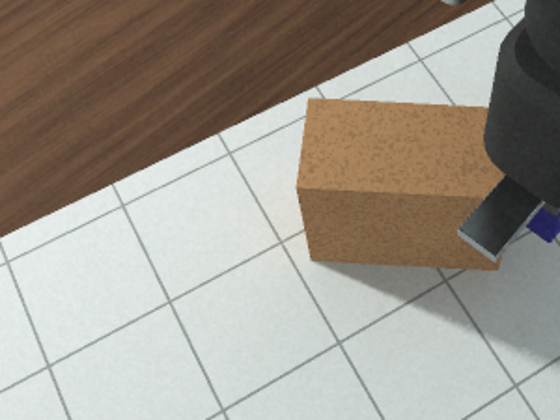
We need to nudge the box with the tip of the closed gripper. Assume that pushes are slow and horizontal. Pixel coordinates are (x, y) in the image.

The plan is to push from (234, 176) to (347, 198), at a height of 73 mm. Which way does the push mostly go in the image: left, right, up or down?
right

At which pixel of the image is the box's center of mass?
(408, 188)

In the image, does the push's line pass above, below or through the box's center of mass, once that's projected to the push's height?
Below it

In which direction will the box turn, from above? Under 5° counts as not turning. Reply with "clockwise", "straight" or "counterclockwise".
counterclockwise
